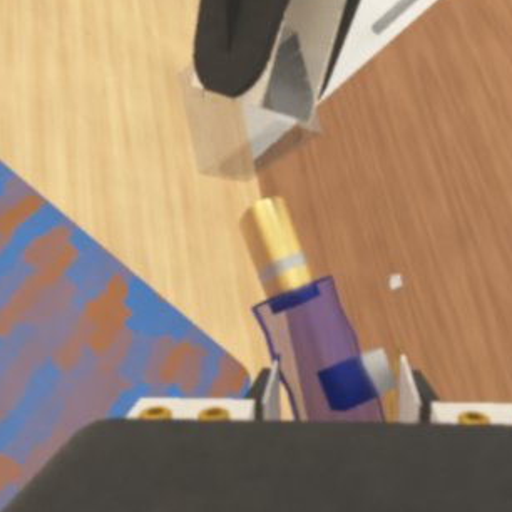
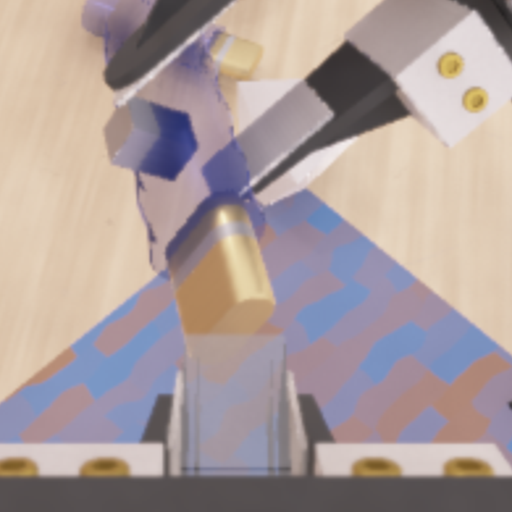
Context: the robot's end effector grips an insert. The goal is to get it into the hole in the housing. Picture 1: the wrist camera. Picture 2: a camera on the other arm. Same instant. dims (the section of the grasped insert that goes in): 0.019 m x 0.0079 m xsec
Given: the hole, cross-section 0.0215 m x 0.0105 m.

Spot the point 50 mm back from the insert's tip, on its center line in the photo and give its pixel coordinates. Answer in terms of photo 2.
[172, 115]
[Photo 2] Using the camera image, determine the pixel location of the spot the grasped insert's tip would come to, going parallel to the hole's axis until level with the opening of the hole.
[232, 395]
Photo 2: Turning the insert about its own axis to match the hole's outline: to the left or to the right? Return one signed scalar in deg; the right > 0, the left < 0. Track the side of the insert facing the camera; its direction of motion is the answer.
-33
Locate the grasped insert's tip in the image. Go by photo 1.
[259, 210]
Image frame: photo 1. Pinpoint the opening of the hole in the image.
[259, 154]
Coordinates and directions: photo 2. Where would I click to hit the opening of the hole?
[233, 381]
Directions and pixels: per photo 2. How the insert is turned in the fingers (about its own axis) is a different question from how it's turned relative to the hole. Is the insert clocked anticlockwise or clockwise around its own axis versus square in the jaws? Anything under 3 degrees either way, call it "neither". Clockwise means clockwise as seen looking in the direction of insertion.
Clockwise
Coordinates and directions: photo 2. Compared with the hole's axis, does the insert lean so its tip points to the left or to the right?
Right
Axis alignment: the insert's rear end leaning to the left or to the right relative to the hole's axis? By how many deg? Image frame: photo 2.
Left, 12 degrees
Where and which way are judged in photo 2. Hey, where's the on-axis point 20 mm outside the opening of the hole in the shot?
[232, 272]
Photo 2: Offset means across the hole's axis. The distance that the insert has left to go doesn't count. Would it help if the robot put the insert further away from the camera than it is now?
No
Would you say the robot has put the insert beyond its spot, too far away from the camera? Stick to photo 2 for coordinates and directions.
Yes
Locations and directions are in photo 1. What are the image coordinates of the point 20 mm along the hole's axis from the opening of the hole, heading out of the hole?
[280, 242]
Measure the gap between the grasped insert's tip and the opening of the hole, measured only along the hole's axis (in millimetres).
11.2 mm
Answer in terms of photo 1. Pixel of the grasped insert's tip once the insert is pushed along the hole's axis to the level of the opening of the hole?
[247, 162]
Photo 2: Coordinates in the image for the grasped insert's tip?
[232, 332]
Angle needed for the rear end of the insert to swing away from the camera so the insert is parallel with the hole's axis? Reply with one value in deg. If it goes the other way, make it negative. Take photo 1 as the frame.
-9
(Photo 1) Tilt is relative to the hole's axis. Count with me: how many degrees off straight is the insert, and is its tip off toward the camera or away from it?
9 degrees, toward the camera.
